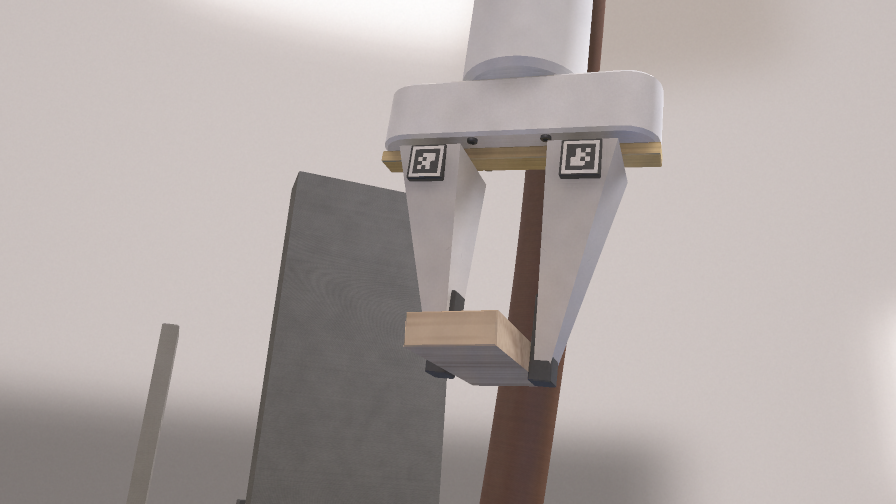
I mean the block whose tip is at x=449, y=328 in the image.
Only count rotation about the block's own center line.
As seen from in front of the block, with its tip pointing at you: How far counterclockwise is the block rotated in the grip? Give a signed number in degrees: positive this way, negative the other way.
+4

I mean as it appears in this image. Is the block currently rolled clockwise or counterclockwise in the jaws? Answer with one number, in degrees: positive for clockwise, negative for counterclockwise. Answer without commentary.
-4

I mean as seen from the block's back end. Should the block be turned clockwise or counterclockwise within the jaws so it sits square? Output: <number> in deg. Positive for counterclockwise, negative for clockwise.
+4
